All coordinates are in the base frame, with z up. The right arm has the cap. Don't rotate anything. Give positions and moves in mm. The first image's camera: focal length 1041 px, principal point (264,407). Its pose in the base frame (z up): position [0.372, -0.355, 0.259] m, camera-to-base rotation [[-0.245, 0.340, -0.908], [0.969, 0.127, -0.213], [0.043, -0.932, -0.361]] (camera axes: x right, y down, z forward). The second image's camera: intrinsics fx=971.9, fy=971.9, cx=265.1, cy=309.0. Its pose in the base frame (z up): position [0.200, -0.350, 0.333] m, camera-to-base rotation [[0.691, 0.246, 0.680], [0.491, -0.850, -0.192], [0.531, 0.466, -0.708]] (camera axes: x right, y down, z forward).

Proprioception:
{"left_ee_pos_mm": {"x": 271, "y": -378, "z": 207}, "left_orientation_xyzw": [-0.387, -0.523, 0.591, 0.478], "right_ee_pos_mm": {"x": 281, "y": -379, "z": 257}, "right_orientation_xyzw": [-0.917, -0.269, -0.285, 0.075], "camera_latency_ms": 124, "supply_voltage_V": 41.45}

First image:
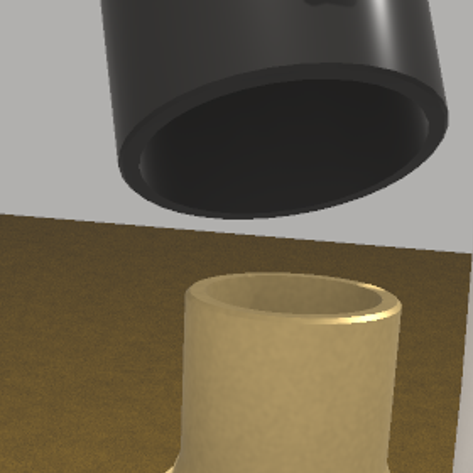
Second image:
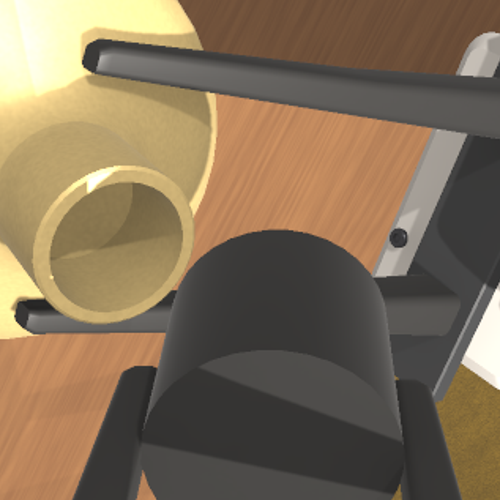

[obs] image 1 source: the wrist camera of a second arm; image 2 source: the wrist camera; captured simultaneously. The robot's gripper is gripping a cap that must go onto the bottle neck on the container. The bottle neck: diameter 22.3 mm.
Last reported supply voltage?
41.45 V
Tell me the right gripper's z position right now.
257
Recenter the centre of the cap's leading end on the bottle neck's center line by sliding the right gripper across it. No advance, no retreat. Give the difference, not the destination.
{"x": -17, "y": -2, "z": -1}
